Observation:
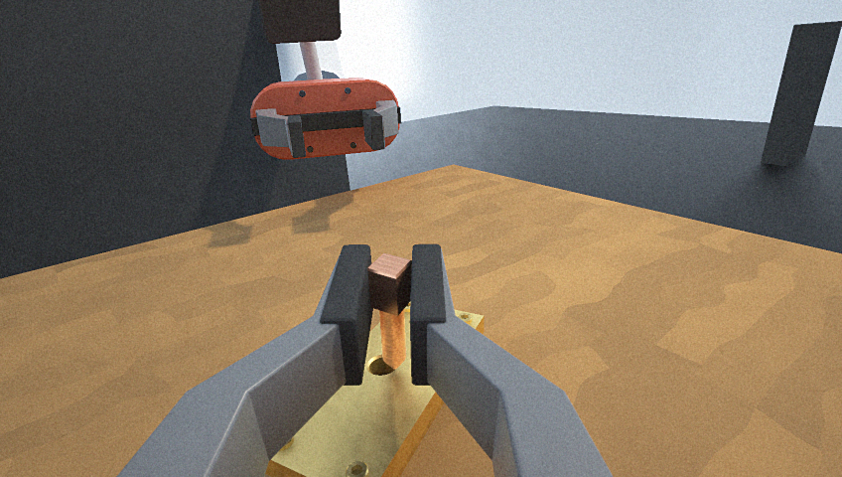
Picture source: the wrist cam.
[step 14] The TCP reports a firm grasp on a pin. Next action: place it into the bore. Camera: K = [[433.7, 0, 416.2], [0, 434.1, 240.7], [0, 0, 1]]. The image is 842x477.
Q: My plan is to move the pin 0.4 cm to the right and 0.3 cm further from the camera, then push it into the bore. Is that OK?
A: Not yet. That move goes the wrong way. Tilt the pin's top 2° to the left and 7° further from the camera, pivoting on its tip. Shift the pin 0.4 cm to the left and 0.3 cm further from the camera. Then slide it straight in.
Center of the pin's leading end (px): (394, 366)
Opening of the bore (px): (382, 364)
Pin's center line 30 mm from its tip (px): (390, 290)
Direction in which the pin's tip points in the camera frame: [0.01, 0.87, 0.50]
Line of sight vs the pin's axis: 44°
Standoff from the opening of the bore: 0.1 cm
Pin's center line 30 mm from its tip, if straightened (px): (385, 283)
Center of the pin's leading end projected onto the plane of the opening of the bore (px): (395, 369)
